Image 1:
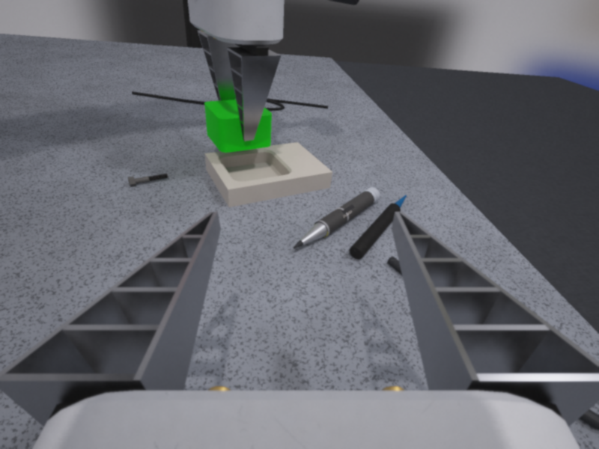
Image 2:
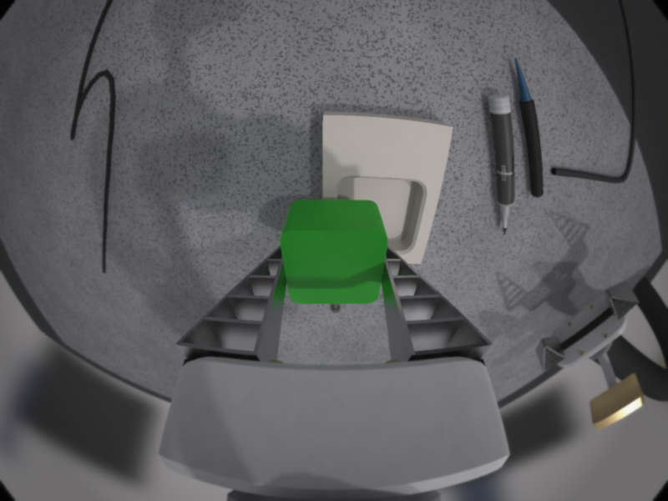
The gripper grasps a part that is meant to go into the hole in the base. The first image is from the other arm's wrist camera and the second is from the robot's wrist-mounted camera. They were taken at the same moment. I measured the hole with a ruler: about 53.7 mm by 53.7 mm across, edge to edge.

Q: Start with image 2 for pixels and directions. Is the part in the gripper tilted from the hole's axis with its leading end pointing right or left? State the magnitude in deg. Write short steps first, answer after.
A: Leading end at x=333, y=237
30 mm back along its center line: x=334, y=271
If it were straight, that would be at x=334, y=271
The difference has a component of 0.0 px left
At about 1.97 px/mm, that's 0.0 / 1.97 = 0.0 mm
Its tail end leans asin(0.0 / 30) = 0° that way
Answer: 0°

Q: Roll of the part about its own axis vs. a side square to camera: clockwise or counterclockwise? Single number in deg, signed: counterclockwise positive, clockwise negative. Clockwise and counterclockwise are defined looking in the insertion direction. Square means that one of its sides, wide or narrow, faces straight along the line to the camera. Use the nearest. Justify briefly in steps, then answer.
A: Across its leading end, its midline runs from x=292, y=237 to x=375, y=237
Square to the camera, that would run from x=292, y=237 to x=375, y=237
So it's rolled about 0°
Answer: 0
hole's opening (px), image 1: x=254, y=164
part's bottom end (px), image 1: x=238, y=139
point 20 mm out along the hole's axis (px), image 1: x=254, y=144
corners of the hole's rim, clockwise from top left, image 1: x=218, y=155, x=269, y=149, x=292, y=172, x=236, y=181
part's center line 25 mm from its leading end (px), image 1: x=237, y=113
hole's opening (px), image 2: x=378, y=219
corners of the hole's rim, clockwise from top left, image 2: x=337, y=178, x=426, y=183, x=410, y=252, x=335, y=251
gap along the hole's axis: 13.5 mm
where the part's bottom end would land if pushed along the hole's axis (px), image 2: x=333, y=225
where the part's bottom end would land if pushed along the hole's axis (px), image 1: x=238, y=152

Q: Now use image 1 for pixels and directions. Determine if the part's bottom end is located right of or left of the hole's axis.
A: left

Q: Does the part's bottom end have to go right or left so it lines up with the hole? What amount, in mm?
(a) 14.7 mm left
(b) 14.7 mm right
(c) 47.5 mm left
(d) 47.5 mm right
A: b
